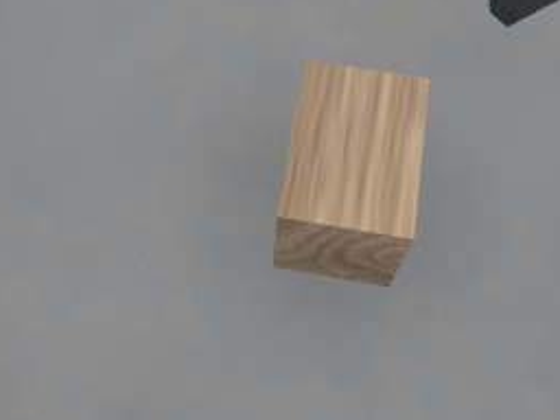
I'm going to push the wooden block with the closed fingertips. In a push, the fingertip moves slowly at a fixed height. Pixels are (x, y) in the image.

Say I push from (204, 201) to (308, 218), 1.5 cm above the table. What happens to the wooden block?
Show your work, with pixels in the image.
In the image, it goes mostly right.
The center of mass is at (348, 176). Projected to the push's height, it's at (345, 185).
The push's line passes below the center of mass.
Pushing right, below the center of mass, turns it counterclockwise.
Answer: It slides, and turns counterclockwise by about 35° (seen from above).
